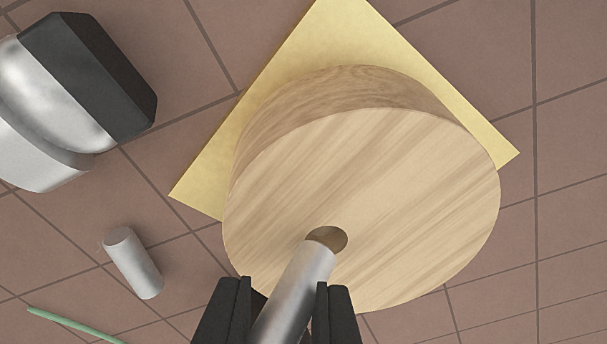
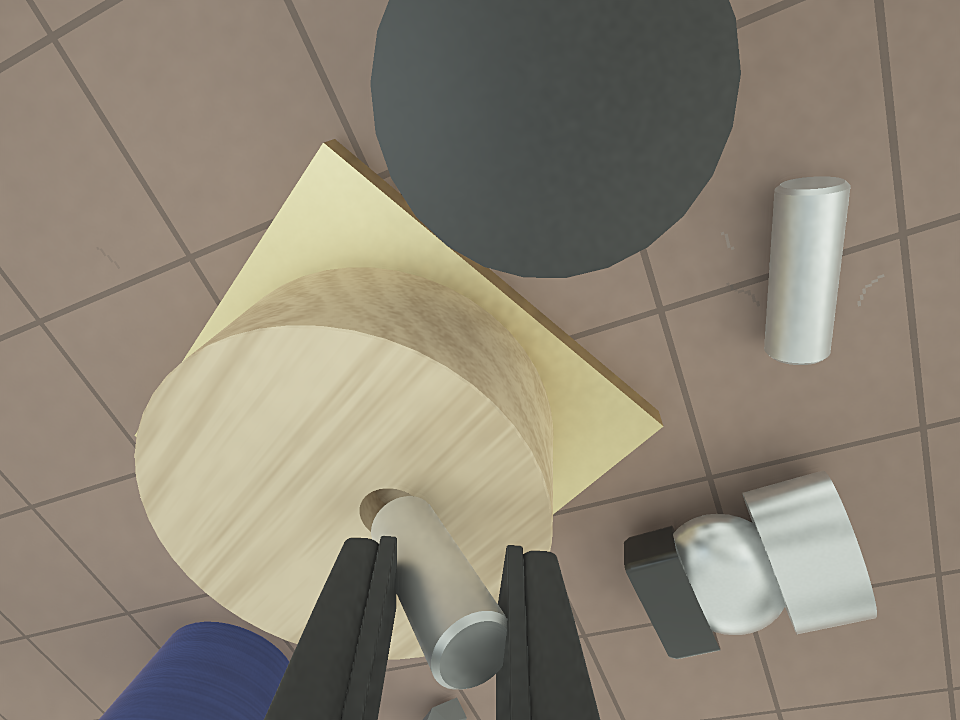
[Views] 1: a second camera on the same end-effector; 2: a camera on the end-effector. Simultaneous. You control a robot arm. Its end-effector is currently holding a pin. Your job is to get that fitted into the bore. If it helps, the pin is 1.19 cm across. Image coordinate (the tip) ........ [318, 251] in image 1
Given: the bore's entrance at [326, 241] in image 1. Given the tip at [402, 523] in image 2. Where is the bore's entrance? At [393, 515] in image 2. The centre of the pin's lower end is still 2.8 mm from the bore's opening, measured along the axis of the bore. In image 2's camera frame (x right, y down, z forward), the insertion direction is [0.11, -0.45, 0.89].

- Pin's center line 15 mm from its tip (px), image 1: [295, 297]
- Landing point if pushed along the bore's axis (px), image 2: [405, 513]
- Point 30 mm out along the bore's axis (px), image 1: [342, 340]
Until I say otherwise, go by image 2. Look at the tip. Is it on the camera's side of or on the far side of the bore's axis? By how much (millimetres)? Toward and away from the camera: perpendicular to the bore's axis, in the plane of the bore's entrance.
Camera's side, 1.6 mm
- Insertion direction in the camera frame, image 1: [-0.08, -0.57, 0.82]
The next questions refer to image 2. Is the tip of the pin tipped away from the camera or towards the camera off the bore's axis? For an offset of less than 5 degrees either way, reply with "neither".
Away
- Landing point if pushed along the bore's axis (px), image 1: [317, 244]
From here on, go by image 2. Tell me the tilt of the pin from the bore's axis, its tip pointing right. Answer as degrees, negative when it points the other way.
-25.0
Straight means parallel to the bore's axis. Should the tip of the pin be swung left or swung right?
It should be swung right.
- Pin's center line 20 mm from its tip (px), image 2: [439, 590]
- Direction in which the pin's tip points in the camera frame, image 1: [0.44, -0.65, 0.63]
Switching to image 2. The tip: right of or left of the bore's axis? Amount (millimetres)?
Right, 2.0 mm
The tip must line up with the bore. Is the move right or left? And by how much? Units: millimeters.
Left, 2.0 mm
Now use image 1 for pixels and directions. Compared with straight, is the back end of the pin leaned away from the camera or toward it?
Away from the camera
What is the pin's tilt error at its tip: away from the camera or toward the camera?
The tip is off by 6.7° toward the camera.
